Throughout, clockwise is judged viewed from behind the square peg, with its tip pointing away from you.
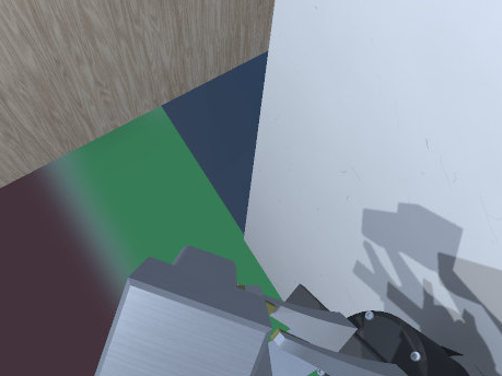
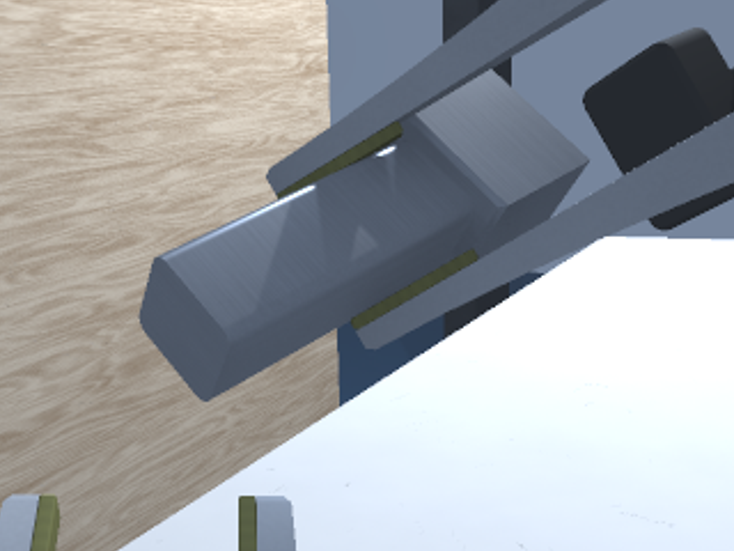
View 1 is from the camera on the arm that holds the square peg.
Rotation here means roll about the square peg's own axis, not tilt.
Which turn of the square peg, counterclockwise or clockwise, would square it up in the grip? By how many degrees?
20° counterclockwise

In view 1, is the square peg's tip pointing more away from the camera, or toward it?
away

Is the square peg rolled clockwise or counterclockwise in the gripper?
clockwise
